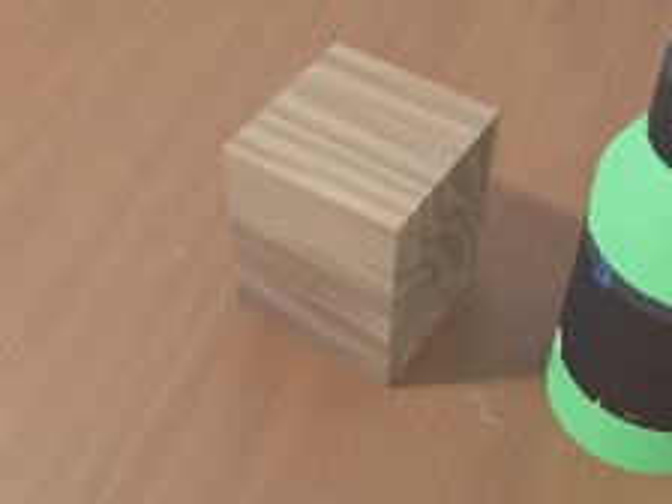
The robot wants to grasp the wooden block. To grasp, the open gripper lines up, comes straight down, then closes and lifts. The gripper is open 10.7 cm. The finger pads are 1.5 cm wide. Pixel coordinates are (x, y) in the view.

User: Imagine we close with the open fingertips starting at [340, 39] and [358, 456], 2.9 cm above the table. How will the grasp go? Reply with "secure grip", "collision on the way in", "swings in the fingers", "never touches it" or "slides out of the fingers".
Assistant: secure grip
